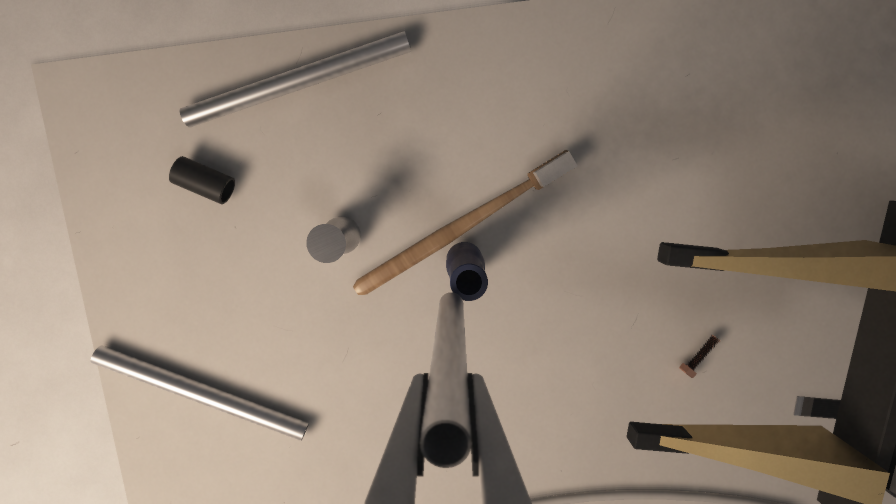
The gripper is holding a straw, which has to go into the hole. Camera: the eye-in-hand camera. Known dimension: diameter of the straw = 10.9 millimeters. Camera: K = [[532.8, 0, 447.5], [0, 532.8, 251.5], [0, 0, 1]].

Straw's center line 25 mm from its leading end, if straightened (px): [451, 318]
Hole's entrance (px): [468, 282]
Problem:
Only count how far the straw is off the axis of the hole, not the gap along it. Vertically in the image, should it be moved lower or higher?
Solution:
Higher
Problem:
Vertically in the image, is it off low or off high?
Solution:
Low
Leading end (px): [451, 304]
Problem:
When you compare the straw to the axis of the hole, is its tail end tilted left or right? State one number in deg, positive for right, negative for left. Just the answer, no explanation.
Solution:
-1
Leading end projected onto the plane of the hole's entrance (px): [451, 303]
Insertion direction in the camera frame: [0.00, -0.14, 0.99]
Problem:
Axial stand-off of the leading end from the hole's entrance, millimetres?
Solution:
Hard to tell from nearly end-on: about 0 to 22 mm. A side view would help.
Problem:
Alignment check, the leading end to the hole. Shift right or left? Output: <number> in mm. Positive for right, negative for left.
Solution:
8.0
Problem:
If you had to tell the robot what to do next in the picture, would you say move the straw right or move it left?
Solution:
I'd say move it right.
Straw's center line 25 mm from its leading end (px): [450, 318]
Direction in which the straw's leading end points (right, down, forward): [0.02, -0.14, 0.99]
